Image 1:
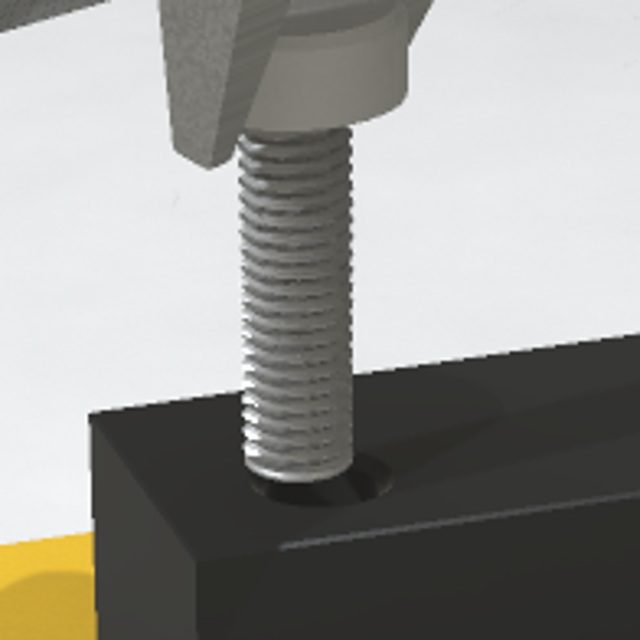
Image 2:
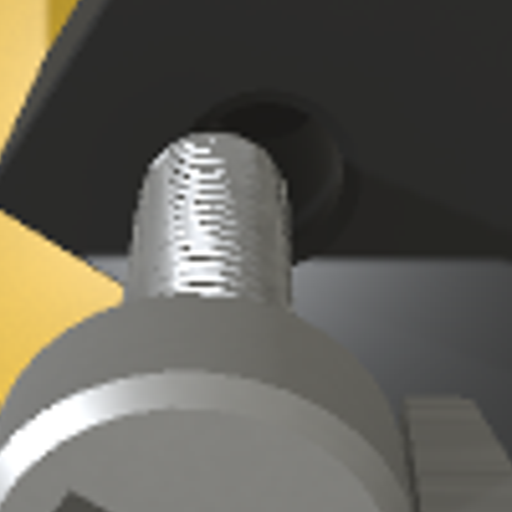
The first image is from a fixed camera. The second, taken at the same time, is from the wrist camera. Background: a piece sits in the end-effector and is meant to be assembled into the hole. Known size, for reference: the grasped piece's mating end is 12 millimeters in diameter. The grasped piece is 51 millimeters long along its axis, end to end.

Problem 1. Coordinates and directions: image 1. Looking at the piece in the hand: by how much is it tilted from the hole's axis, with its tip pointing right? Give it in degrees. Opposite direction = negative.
0
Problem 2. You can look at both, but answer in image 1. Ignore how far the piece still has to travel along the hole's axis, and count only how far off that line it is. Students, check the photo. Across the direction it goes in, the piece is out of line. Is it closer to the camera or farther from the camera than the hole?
Closer
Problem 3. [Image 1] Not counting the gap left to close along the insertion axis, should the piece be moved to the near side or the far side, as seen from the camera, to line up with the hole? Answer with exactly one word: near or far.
far
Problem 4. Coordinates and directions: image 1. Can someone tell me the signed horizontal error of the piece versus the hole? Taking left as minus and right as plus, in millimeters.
-2.5 mm
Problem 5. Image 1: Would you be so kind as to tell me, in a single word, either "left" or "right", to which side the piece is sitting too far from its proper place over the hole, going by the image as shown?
left
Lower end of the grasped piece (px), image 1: [298, 461]
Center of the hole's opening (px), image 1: [321, 477]
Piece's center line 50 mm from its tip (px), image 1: [294, 19]
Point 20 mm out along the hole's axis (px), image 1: [320, 308]
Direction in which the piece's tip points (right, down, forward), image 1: [0.10, 0.91, 0.41]
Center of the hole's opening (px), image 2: [266, 183]
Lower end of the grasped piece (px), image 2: [214, 199]
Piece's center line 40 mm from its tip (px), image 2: [197, 463]
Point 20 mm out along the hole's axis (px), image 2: [268, 285]
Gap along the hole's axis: 3.5 mm
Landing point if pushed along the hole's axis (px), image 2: [215, 184]
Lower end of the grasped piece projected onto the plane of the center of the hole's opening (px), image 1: [298, 490]
